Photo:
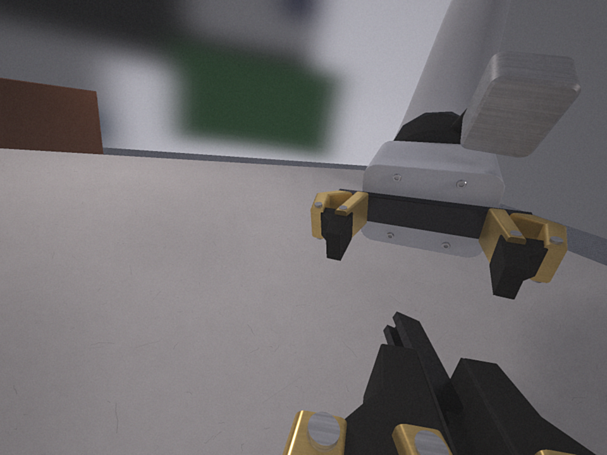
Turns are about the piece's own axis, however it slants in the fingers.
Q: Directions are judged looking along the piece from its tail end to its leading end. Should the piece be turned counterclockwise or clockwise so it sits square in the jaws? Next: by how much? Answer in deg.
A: Counterclockwise, 17 degrees
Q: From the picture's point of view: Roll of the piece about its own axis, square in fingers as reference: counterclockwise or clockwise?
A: Clockwise
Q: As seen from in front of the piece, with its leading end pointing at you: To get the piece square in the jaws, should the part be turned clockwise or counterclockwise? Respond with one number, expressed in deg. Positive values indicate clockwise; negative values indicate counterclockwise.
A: 17
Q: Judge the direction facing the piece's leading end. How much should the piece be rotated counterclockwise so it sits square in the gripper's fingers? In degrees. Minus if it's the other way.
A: -17
